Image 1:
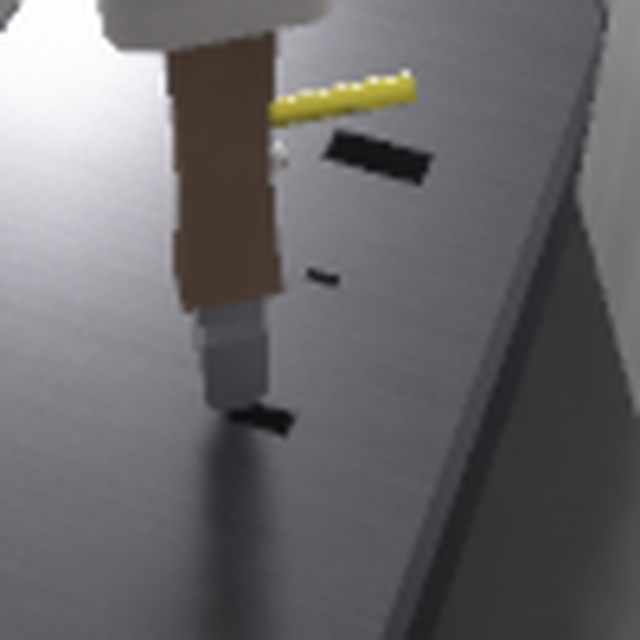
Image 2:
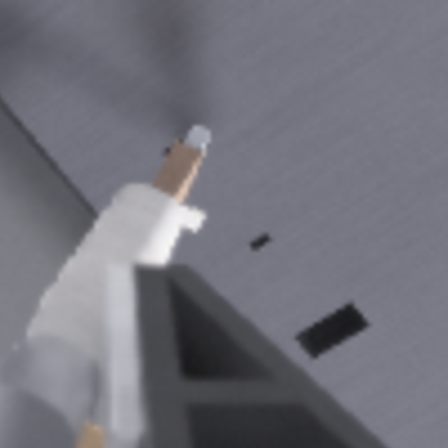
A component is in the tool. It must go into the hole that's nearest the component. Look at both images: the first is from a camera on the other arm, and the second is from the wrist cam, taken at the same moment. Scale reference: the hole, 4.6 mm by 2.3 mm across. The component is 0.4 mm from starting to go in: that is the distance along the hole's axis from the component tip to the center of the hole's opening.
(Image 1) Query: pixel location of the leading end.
[234, 404]
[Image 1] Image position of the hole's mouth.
[259, 416]
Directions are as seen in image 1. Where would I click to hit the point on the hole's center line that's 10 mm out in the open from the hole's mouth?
[269, 309]
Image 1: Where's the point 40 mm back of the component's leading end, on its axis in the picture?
[216, 34]
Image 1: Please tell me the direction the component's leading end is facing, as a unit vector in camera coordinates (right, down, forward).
[0.10, 0.65, 0.75]
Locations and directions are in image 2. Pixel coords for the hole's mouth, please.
[185, 148]
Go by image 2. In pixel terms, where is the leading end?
[198, 140]
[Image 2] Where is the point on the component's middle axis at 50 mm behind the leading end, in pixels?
[113, 279]
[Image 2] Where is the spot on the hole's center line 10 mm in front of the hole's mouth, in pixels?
[185, 189]
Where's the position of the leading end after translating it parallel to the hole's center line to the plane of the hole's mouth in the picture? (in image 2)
[198, 139]
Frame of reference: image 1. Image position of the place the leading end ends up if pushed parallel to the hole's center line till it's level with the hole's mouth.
[234, 408]
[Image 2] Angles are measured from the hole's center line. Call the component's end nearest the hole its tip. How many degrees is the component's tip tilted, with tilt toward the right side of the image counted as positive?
8°
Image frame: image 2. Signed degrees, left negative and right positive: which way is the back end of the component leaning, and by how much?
-8°
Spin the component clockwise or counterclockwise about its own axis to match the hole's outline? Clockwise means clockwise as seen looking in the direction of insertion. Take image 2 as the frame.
clockwise
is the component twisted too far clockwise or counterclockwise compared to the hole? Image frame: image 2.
counterclockwise
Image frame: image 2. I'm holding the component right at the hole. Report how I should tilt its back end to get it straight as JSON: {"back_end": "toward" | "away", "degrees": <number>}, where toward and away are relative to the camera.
{"back_end": "away", "degrees": 12}
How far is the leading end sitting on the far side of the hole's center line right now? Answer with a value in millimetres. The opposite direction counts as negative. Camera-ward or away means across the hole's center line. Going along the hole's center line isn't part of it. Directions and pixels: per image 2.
-1.0
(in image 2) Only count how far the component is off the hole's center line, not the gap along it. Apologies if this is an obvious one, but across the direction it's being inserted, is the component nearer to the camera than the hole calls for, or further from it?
nearer
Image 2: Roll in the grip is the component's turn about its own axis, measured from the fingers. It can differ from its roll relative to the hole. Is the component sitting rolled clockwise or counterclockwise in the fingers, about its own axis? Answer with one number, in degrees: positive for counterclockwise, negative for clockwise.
-20
